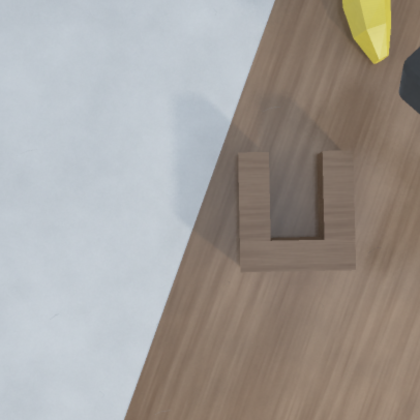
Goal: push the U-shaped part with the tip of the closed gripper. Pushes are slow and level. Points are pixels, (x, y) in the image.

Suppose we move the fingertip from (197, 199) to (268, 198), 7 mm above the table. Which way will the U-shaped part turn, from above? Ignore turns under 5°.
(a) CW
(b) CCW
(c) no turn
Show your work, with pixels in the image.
In the image, it goes mostly right.
The center of mass is at (295, 218).
The push's line passes above the center of mass.
Pushing right, above the center of mass, turns it clockwise.
Answer: a
